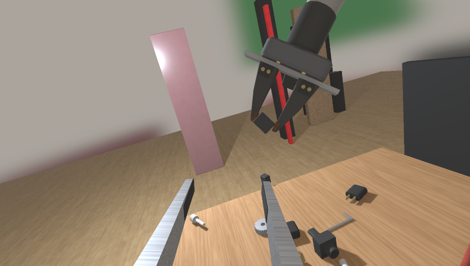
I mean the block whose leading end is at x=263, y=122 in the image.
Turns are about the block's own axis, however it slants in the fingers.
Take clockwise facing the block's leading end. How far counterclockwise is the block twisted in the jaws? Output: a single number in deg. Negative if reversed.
-17

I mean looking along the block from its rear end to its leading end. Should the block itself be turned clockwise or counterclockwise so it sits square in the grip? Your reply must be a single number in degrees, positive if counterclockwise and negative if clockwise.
-17

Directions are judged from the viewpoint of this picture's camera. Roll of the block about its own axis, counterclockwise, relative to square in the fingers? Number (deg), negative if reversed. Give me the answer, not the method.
-17

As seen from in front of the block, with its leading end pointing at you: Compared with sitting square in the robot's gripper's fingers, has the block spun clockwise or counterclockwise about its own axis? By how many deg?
17° clockwise

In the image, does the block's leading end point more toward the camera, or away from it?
toward
